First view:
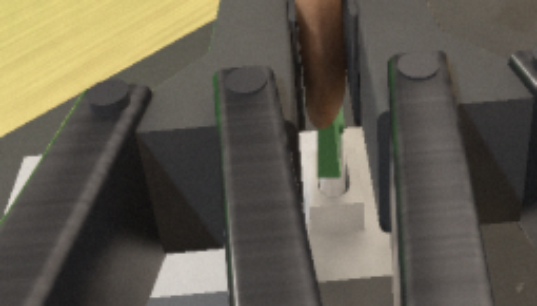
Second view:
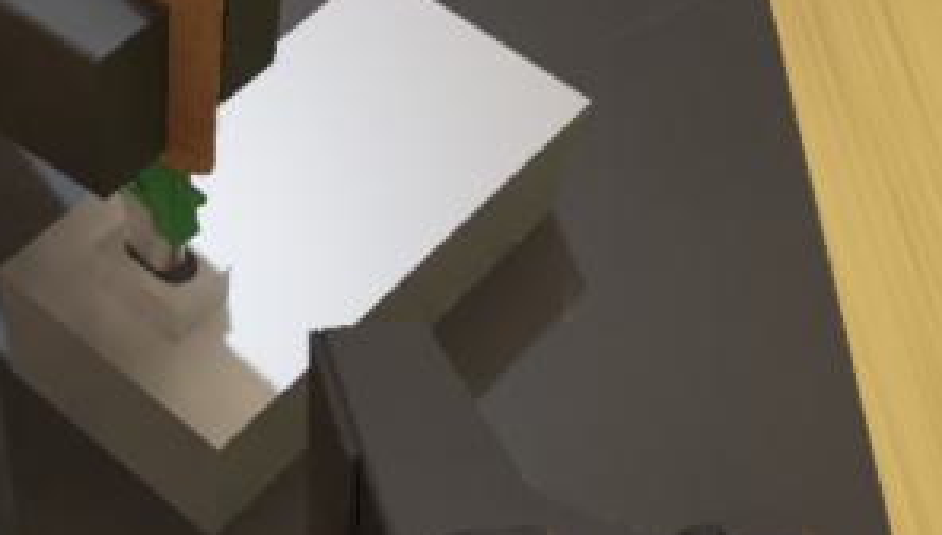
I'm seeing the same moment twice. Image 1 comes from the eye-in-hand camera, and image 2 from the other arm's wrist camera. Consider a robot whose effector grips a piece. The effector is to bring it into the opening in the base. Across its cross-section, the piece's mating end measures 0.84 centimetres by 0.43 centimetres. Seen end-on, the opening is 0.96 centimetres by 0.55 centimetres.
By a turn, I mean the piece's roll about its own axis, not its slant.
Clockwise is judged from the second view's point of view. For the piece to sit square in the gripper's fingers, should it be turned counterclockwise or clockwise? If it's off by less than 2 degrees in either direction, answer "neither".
Counterclockwise
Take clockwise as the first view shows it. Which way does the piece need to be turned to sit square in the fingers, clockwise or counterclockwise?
Counterclockwise
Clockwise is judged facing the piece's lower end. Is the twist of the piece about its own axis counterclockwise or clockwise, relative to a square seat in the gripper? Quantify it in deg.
Counterclockwise, 8.9 degrees
